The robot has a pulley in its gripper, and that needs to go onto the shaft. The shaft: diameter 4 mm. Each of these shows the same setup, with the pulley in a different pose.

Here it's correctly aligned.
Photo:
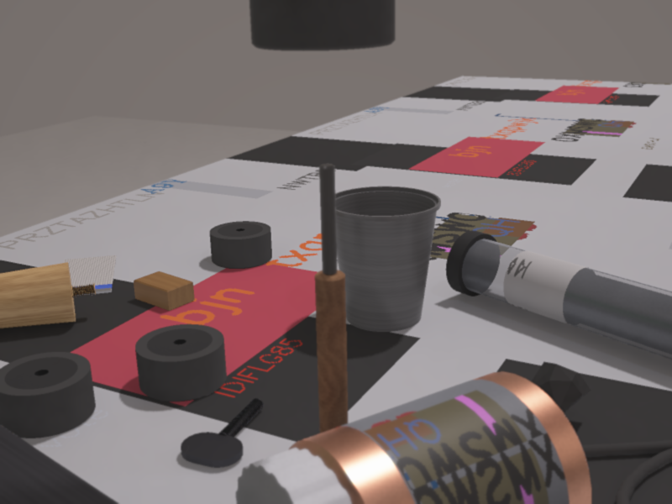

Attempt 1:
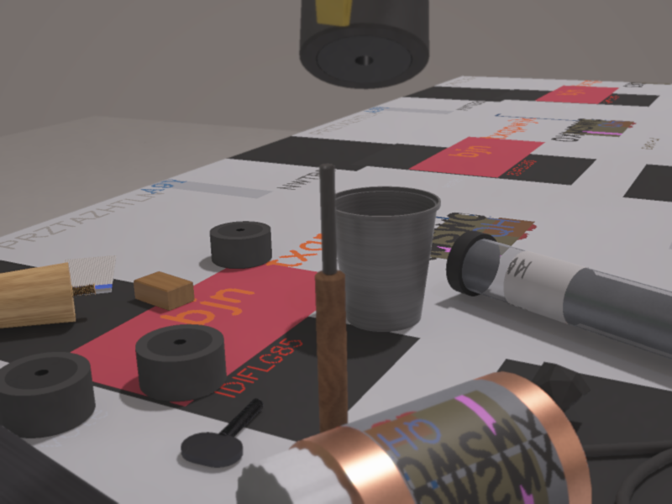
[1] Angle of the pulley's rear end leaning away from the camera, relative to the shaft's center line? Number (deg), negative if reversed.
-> 35
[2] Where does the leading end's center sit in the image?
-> (364, 60)
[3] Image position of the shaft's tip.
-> (326, 164)
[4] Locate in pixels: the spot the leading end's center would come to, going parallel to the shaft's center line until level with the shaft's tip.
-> (365, 148)

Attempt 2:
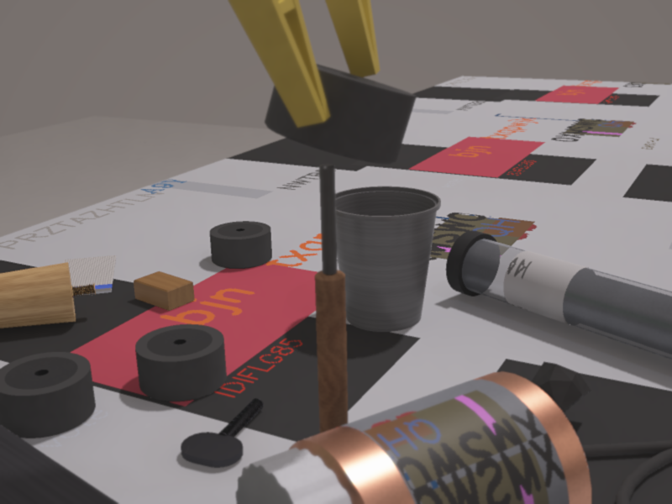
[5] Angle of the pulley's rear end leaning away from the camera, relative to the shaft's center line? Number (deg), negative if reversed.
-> 4
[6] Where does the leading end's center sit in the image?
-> (330, 143)
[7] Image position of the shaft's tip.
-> (326, 164)
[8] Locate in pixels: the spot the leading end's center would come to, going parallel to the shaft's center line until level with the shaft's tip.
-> (330, 164)

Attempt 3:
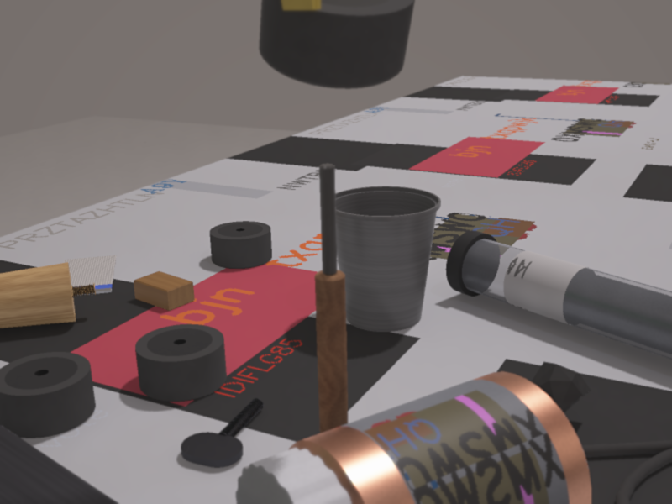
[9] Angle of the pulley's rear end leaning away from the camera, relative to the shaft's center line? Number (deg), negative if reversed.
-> -19
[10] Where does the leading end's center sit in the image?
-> (331, 56)
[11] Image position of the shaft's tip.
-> (326, 164)
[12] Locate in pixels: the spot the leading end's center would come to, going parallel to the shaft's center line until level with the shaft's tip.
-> (334, 168)
